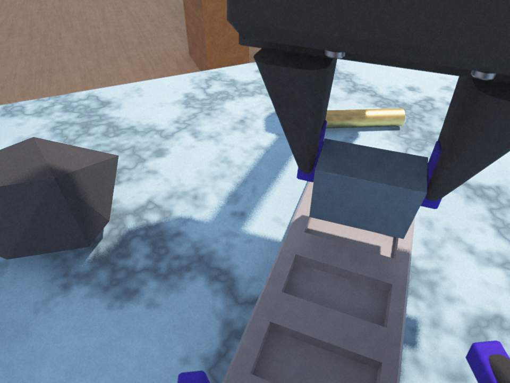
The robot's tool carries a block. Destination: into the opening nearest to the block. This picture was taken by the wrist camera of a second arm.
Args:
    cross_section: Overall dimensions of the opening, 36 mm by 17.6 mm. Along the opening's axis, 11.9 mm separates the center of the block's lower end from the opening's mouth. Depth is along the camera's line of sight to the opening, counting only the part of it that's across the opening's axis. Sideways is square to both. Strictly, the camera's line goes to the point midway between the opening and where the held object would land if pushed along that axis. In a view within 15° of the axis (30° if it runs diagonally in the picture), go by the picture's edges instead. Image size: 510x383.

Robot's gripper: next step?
Swing the block's upper end 8° farther from the camera, pivoting on its leading end. Roll it 3° clockwise, as seen from its upper end. Shift the block 1.3 mm farther from the camera. Then guide it straight in.

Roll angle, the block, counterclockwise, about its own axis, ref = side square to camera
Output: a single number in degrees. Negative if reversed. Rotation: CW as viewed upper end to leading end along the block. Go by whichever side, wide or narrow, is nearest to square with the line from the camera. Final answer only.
5
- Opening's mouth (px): (352, 229)
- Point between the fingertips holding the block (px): (364, 188)
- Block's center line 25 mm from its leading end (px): (371, 166)
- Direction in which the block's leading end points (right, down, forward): [0.04, 0.64, 0.77]
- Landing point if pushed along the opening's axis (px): (352, 231)
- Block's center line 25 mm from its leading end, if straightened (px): (372, 159)
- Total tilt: 8°
